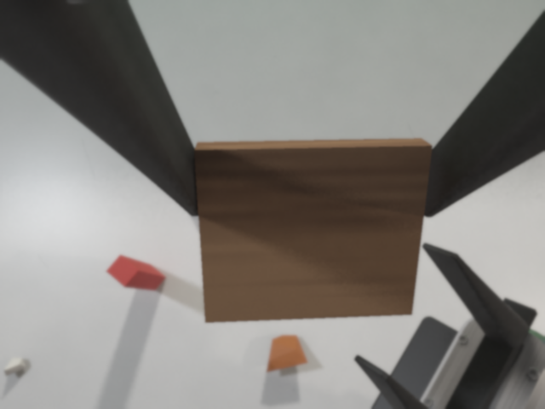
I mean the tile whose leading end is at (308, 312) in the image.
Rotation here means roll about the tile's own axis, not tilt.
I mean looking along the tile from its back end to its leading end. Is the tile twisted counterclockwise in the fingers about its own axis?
Yes
